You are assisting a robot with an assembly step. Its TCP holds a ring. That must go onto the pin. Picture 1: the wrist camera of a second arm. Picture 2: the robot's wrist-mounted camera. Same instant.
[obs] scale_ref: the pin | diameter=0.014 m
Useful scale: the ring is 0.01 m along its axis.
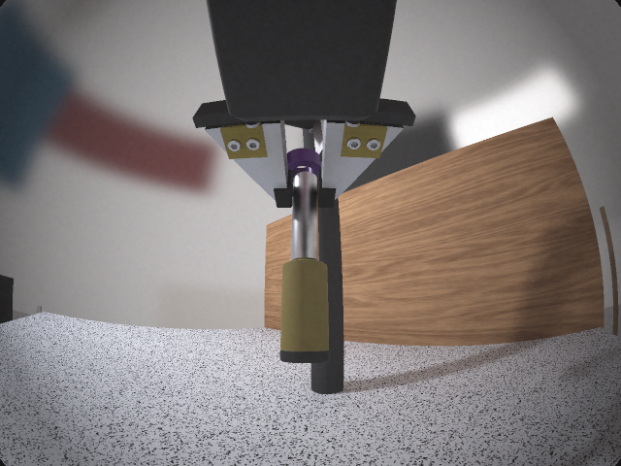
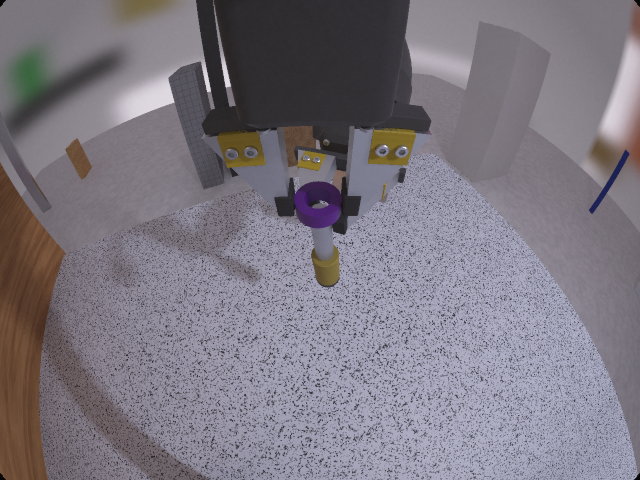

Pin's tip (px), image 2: [319, 210]
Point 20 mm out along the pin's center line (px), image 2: [316, 186]
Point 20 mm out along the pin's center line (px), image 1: [305, 152]
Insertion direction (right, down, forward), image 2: [0.08, 0.52, 0.85]
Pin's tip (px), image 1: [305, 176]
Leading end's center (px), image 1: [302, 173]
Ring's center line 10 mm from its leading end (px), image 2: [317, 198]
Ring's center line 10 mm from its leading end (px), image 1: [301, 161]
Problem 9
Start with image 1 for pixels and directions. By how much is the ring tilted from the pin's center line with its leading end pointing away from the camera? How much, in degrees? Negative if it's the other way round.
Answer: 1.9
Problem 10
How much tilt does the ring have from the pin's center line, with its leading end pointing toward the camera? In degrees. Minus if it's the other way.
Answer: -1.9
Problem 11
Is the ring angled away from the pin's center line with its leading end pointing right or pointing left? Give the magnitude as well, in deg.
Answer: 3.3° right
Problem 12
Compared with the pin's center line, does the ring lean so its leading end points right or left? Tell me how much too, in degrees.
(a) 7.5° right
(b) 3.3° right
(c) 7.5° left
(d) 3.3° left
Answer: b
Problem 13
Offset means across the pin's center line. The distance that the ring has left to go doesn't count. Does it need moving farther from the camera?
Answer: No.
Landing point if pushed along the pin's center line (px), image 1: [302, 181]
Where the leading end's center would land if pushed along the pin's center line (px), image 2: [319, 217]
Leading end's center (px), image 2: [318, 210]
